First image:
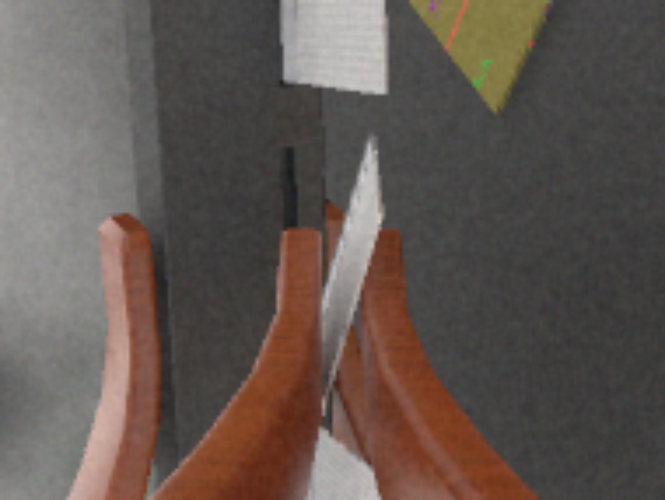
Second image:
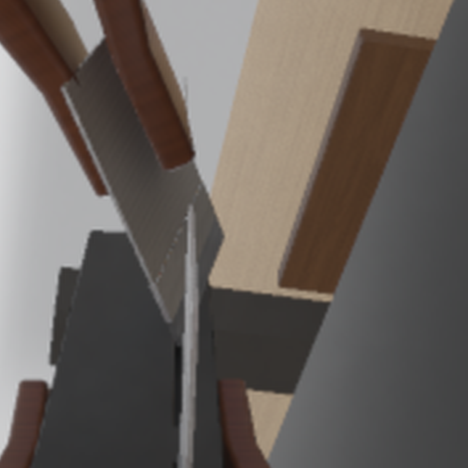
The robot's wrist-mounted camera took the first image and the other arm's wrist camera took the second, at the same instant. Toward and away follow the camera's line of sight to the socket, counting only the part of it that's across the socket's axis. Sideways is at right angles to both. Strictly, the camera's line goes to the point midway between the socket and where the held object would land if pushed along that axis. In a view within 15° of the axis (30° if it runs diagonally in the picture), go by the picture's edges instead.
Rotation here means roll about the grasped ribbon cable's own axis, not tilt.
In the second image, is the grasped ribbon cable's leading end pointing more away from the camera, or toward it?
Away
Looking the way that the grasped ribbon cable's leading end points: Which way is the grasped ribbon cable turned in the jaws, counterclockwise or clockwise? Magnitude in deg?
Clockwise, 16.0 deg
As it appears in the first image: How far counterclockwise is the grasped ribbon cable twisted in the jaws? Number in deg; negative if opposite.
-16.0
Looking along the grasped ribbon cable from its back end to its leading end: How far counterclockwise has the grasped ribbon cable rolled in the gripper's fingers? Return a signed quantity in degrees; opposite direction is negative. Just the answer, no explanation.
-16.0
